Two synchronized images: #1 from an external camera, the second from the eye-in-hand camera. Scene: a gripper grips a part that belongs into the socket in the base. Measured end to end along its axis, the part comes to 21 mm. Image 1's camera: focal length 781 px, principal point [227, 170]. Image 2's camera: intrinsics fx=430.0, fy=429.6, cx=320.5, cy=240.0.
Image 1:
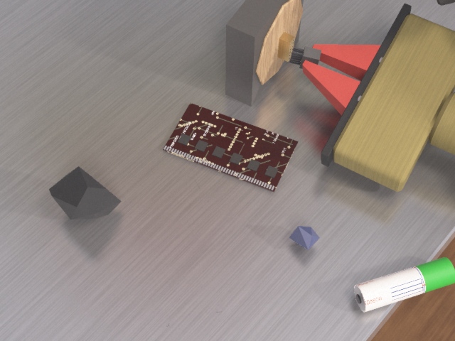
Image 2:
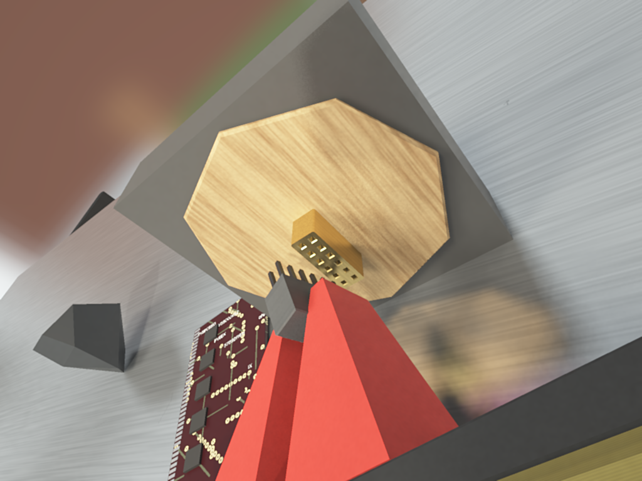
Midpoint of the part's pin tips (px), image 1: [291, 54]
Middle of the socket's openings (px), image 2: [328, 262]
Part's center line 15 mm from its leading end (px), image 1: [310, 59]
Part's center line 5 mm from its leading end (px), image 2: [307, 290]
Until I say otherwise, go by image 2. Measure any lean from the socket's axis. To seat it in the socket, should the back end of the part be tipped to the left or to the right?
left
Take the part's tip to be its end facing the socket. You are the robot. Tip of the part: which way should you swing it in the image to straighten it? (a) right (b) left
a
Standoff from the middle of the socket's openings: 3.3 mm
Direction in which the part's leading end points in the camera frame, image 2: [-0.29, -0.53, 0.79]
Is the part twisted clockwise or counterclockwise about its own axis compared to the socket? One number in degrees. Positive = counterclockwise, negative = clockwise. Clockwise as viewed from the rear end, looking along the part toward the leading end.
15
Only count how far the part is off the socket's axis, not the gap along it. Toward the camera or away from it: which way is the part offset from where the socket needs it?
Away
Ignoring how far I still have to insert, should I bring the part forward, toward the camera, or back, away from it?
I should bring it forward.
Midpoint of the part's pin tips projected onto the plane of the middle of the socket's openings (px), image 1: [287, 53]
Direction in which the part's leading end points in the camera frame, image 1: [-0.97, -0.23, 0.04]
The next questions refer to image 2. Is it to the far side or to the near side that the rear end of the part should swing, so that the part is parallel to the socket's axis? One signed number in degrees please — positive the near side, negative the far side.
-8
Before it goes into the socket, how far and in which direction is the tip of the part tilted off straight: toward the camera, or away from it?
8° away from the camera
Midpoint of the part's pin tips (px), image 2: [302, 278]
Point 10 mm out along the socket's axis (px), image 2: [329, 291]
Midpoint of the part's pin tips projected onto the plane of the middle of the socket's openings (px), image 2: [302, 268]
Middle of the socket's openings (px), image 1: [291, 49]
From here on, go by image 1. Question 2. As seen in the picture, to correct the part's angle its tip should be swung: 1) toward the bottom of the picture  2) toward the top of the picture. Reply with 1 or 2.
2
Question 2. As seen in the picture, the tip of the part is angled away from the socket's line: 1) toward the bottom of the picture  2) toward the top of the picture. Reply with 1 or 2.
1
